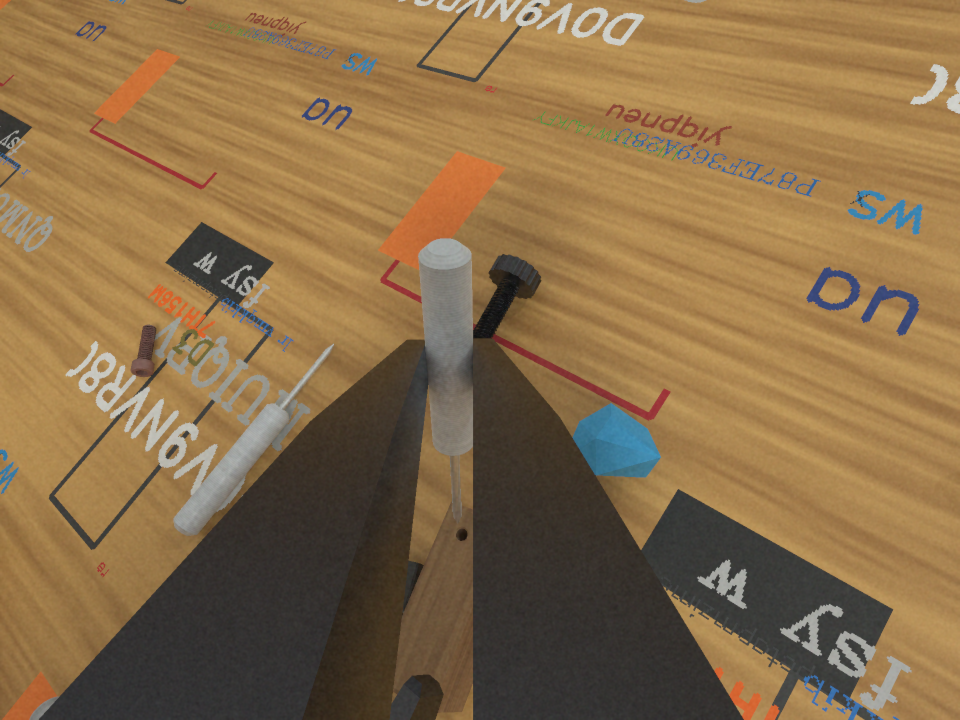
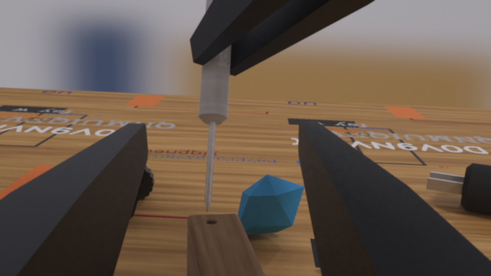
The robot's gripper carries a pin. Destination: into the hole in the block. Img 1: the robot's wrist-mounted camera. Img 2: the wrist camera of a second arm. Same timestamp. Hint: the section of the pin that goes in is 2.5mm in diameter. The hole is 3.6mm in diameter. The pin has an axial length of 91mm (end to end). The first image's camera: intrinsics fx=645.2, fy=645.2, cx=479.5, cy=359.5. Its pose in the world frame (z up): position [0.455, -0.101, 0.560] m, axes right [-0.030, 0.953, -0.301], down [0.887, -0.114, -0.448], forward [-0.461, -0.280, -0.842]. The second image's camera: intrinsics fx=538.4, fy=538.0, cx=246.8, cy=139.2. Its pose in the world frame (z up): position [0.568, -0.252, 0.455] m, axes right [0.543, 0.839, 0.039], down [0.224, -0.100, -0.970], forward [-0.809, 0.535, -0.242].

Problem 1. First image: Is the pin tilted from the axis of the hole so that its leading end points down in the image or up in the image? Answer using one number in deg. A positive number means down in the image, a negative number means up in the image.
22
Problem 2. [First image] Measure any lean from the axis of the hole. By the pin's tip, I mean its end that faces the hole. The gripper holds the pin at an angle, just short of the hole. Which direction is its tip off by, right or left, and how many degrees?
Left, 16 degrees
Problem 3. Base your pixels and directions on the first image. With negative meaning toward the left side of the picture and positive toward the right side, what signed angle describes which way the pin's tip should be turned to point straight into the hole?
+16°
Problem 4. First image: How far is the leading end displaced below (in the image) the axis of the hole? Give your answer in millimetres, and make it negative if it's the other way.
-2.6
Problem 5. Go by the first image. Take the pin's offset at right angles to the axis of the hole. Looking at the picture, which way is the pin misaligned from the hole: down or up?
Up
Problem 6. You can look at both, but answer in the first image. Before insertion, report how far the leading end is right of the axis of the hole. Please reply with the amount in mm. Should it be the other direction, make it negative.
-0.2
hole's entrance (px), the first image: (461, 534)
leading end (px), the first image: (457, 523)
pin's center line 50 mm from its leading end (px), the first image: (451, 396)
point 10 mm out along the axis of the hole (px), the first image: (449, 526)
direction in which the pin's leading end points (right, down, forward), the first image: [0.01, 0.77, 0.64]
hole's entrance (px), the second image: (211, 221)
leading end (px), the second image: (207, 211)
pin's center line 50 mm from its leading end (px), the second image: (215, 79)
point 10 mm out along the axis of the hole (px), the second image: (211, 194)
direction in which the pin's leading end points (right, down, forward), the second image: [-0.04, 0.97, -0.24]
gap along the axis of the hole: 2.8 mm
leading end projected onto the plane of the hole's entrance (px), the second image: (207, 219)
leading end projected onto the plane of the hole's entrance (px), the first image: (460, 525)
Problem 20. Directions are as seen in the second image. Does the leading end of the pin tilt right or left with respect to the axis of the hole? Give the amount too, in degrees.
left, 2 degrees
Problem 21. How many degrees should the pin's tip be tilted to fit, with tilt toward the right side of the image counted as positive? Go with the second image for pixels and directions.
2°
